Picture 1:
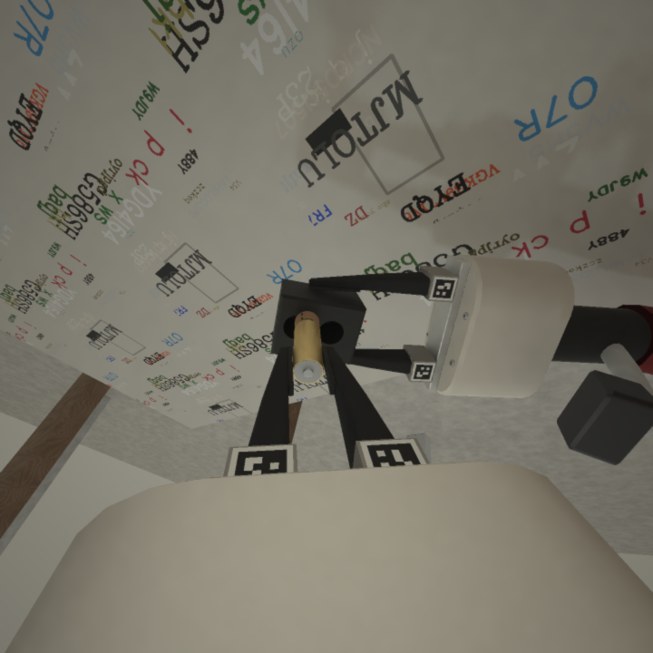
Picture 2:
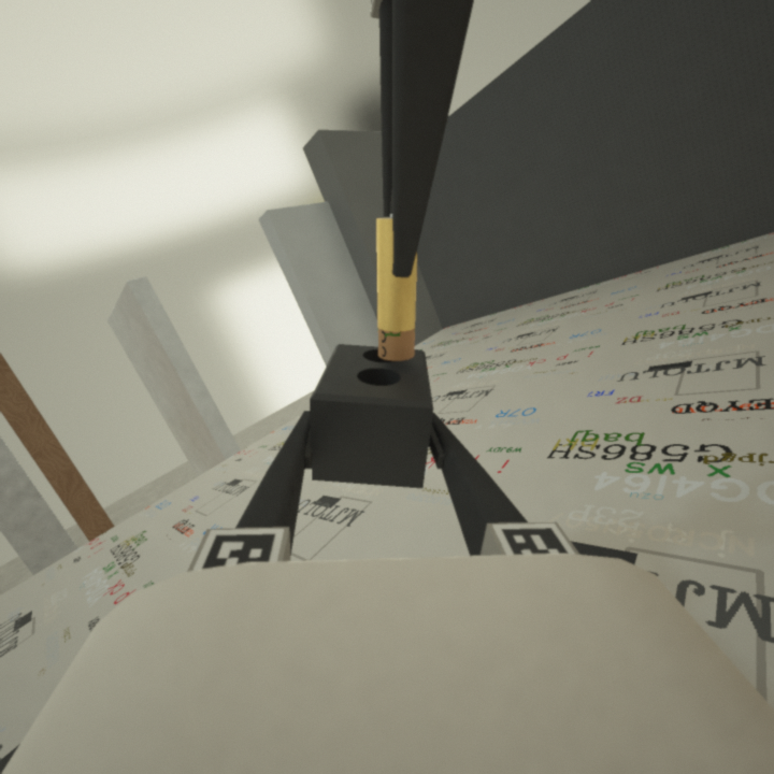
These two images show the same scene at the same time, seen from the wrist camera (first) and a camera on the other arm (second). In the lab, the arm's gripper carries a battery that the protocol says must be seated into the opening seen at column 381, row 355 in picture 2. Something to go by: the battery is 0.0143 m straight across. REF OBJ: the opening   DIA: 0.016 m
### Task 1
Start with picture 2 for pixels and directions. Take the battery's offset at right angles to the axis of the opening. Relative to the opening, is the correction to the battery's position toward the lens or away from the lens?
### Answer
Away from the lens
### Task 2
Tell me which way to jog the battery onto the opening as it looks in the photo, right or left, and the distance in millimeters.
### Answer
Left, 6 millimeters
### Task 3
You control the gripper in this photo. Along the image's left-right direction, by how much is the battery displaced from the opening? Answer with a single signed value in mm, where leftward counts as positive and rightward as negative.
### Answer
-6 mm
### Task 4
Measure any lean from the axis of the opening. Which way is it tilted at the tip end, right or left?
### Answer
right
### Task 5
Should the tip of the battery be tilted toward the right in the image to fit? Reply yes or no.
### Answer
no
